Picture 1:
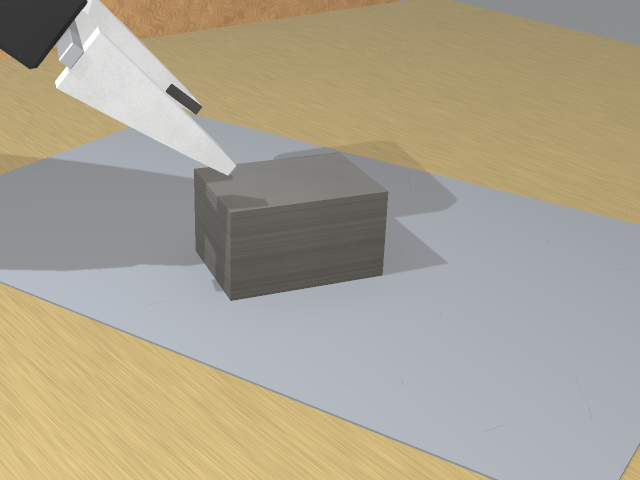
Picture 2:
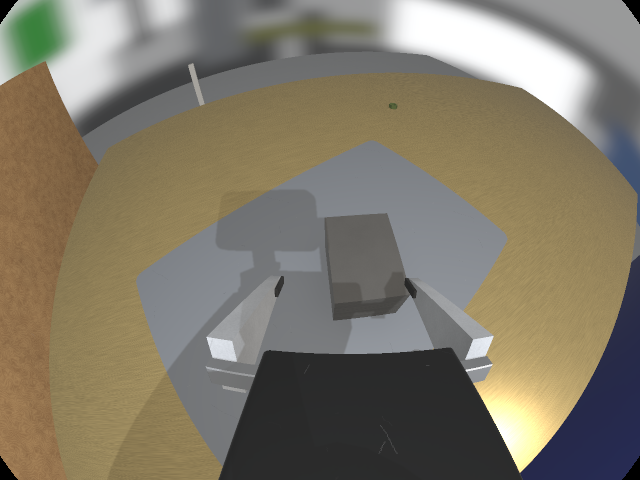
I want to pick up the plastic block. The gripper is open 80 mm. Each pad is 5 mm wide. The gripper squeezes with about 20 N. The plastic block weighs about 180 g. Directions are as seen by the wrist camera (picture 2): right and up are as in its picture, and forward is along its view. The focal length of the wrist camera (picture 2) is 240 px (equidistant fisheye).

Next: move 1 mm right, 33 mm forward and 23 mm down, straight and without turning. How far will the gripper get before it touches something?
About 17 mm
